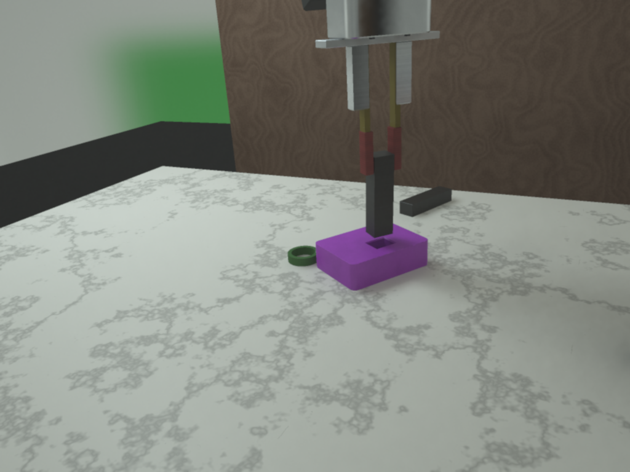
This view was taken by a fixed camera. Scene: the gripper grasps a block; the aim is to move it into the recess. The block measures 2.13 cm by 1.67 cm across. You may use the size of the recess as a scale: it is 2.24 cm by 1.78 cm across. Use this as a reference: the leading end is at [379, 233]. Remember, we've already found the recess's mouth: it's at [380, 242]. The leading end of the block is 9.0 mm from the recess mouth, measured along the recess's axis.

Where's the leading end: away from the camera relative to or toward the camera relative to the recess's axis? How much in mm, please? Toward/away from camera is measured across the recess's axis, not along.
Can't tell exactly from this view: probably between 4.0 mm toward and 7.0 mm away. A closer look or another angle would help.

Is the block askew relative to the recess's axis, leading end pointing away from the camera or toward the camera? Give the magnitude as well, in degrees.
Away, 2.2°

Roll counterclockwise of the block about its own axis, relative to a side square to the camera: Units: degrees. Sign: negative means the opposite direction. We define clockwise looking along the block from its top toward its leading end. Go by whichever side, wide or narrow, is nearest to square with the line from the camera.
30.9

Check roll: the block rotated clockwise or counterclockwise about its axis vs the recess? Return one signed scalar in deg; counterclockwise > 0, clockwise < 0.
-7.0

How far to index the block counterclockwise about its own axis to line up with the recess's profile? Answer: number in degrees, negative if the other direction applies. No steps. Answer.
7.0

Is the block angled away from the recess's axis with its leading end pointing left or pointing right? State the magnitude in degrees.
Left, 1.2°

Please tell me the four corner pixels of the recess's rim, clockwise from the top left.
[366, 242], [384, 237], [395, 242], [377, 248]

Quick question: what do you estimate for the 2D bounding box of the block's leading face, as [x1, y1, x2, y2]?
[365, 227, 392, 238]

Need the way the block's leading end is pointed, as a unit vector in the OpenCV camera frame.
[0.04, 0.91, 0.42]

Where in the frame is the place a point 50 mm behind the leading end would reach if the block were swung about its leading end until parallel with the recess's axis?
[378, 185]

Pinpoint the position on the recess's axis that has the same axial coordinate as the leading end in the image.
[380, 234]

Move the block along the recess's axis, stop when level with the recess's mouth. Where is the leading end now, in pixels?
[379, 241]

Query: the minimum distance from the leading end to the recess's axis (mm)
3.9 mm

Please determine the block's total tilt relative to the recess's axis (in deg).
2.6°
